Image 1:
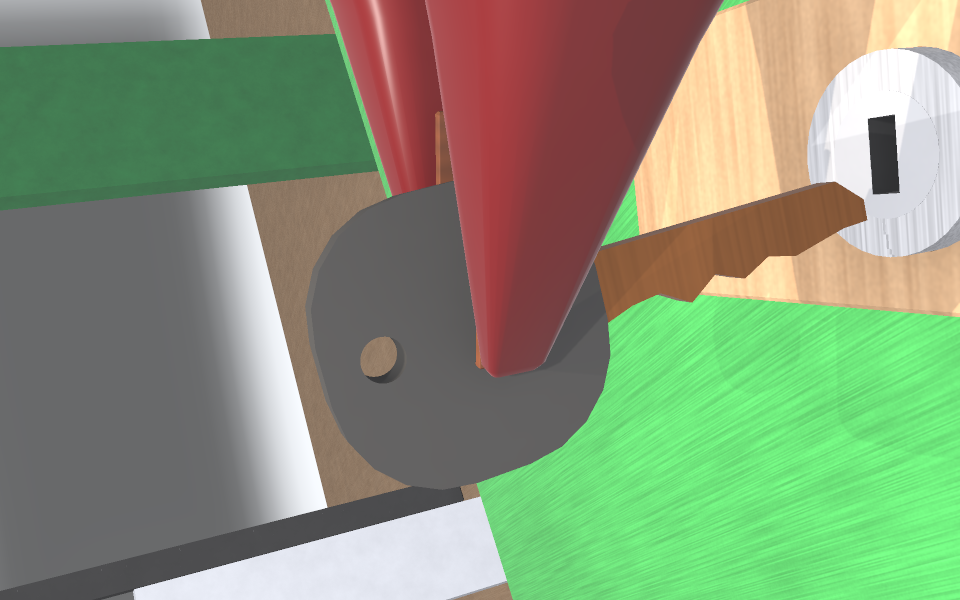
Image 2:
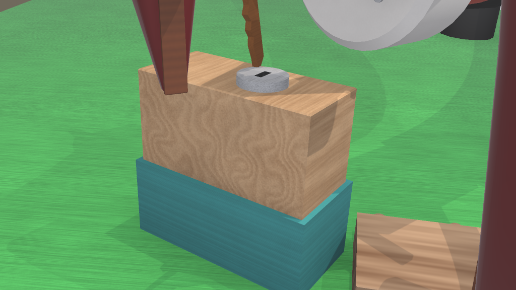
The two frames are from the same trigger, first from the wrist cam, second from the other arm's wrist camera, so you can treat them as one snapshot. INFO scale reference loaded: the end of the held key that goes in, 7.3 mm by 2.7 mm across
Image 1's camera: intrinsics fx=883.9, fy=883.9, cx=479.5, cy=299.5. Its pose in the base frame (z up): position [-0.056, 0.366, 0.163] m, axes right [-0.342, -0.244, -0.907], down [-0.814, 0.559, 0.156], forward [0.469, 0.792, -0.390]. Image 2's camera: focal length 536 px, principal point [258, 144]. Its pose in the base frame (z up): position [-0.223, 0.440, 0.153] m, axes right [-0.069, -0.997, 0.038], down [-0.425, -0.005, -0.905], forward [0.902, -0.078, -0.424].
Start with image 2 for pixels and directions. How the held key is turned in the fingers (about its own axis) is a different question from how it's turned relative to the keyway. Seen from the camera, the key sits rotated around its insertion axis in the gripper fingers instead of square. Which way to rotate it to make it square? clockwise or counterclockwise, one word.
clockwise
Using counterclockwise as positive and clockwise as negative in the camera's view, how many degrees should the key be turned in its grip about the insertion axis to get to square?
-18°
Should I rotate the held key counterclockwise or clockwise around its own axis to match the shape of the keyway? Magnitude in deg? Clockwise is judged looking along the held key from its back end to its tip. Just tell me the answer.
0°
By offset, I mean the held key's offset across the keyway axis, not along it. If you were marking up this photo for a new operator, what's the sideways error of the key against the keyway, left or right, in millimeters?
Left, 2.6 mm
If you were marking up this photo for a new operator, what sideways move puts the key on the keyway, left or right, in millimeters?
Right, 2.6 mm
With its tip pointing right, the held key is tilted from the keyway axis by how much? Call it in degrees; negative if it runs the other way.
9
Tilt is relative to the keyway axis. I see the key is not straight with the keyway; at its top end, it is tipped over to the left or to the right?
It is tipped to the left.
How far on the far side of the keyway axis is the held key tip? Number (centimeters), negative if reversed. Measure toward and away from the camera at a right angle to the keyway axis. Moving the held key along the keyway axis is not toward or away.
-0.45
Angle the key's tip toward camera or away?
toward
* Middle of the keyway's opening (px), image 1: [883, 155]
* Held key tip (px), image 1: [855, 210]
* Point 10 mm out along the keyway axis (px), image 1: [810, 164]
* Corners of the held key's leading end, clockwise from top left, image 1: [844, 200], [863, 199], [867, 220], [848, 220]
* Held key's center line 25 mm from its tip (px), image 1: [645, 275]
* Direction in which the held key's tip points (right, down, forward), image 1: [0.92, -0.28, 0.28]
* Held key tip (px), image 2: [256, 66]
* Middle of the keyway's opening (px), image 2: [262, 74]
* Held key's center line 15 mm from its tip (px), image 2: [252, 28]
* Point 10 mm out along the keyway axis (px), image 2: [263, 50]
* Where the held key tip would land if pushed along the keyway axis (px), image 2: [256, 77]
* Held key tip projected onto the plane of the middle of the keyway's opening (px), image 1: [889, 204]
